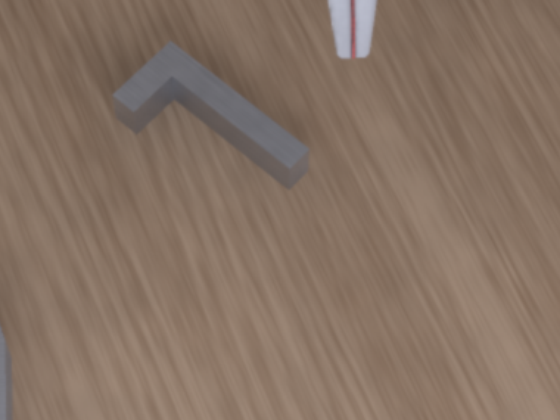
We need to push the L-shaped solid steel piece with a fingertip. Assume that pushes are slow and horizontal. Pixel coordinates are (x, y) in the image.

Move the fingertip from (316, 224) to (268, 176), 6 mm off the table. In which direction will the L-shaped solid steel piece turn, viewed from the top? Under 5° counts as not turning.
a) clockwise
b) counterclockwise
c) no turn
c
